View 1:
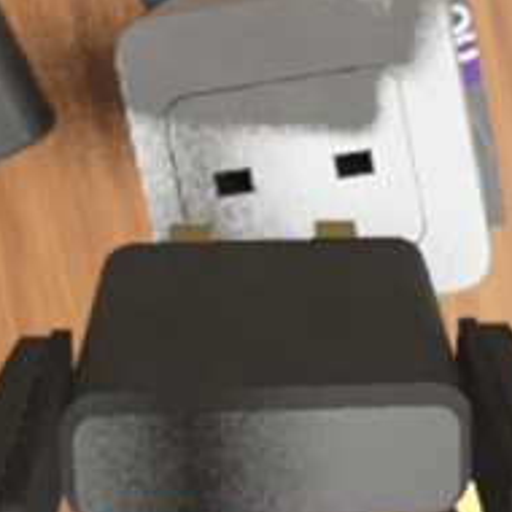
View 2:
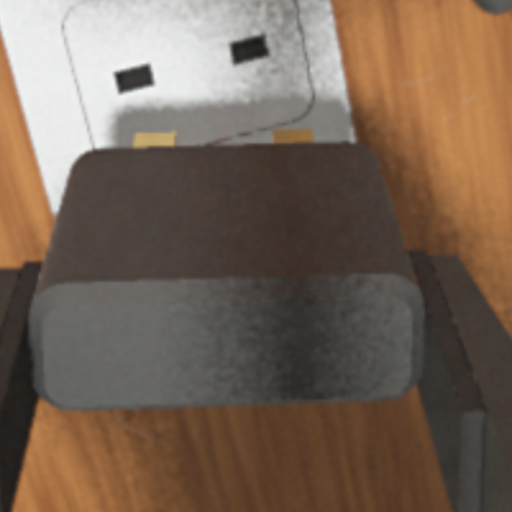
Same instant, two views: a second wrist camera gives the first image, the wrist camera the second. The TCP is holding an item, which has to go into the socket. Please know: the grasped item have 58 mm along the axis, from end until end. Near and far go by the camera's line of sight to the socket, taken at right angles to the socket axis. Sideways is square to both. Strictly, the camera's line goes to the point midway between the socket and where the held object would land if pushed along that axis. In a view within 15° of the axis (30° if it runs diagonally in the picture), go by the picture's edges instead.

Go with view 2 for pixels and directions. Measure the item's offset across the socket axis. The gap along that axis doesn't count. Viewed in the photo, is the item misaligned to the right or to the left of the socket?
Right

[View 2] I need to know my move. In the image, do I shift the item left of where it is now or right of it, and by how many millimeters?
Left of it, 1.0 mm

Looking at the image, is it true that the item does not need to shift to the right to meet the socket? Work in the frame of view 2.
Yes

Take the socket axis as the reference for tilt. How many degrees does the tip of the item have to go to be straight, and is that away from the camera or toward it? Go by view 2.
7°, toward the camera

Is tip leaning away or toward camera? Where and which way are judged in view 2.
away

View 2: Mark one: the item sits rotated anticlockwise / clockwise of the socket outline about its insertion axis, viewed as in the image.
clockwise

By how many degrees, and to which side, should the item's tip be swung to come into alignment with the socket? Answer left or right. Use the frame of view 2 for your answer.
7 degrees, left

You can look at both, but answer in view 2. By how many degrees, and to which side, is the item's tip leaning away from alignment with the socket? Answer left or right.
7 degrees, right
